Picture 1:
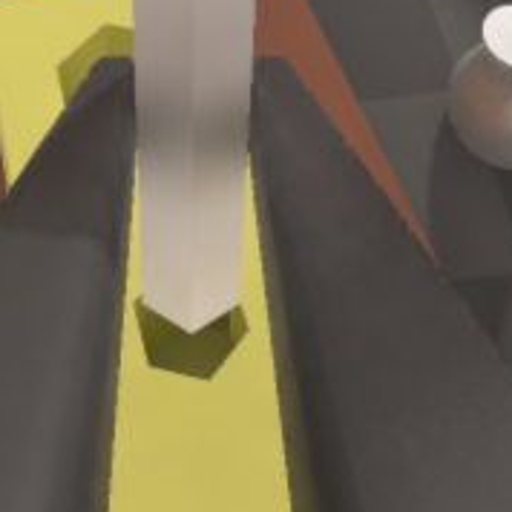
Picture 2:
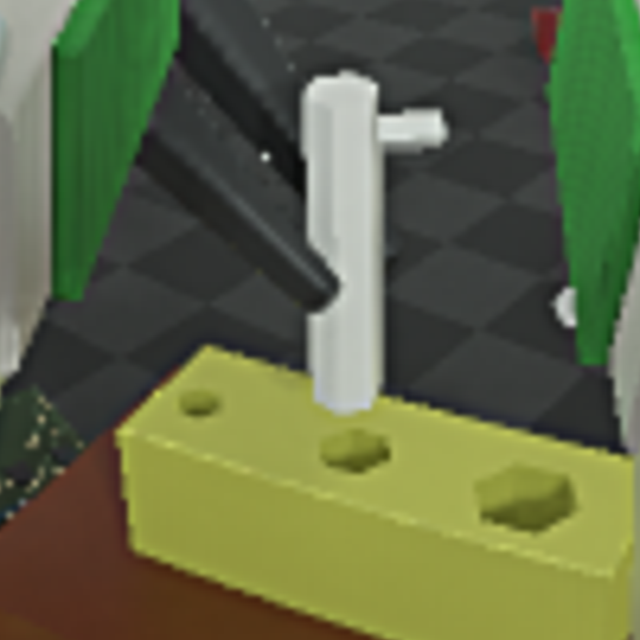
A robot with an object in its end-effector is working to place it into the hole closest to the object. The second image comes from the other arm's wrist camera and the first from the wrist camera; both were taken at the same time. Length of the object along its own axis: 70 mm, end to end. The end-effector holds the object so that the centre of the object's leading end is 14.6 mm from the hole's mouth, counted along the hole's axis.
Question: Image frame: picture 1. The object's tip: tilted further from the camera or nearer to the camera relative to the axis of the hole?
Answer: Nearer

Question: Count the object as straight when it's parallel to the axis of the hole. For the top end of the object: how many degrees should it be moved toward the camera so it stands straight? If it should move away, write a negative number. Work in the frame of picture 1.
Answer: +2.3°

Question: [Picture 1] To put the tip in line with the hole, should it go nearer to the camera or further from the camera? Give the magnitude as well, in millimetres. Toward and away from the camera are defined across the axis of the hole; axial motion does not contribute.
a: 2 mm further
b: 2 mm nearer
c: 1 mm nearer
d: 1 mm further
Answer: a

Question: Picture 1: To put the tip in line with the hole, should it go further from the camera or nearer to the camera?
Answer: Further

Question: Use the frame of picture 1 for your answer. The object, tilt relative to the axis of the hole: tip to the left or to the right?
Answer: Left

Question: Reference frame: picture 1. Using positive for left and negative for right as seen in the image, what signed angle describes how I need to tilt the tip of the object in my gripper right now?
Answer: -2.1°

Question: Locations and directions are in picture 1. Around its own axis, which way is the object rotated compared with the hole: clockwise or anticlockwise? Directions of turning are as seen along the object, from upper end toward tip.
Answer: Clockwise

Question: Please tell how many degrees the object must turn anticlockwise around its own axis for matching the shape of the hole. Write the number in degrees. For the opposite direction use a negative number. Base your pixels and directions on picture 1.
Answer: 17.1
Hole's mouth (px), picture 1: (190, 316)
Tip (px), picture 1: (190, 273)
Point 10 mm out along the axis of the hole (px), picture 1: (188, 278)
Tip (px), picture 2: (346, 393)
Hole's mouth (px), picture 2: (355, 450)
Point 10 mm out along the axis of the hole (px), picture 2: (354, 412)
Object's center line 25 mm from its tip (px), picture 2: (344, 294)
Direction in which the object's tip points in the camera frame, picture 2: [0.02, 0.93, 0.37]
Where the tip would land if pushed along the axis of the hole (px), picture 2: (347, 448)
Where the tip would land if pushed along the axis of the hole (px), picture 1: (194, 330)

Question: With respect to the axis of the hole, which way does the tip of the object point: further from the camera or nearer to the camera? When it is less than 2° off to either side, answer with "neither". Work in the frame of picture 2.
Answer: Further
